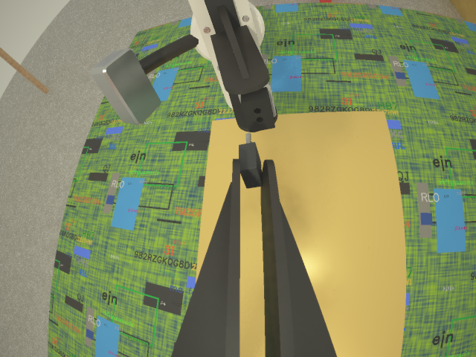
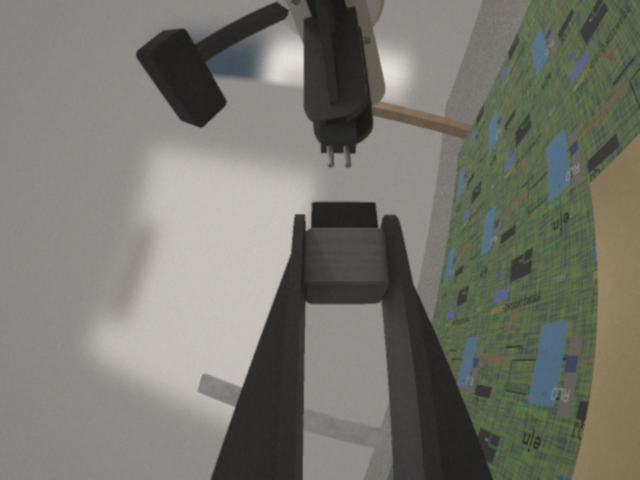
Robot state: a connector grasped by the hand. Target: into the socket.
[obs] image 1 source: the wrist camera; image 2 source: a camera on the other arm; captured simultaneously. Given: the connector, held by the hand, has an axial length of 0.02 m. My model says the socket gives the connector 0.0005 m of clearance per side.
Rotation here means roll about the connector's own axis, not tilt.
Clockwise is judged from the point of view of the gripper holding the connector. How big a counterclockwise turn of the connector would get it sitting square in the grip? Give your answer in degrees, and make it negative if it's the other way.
-16.6
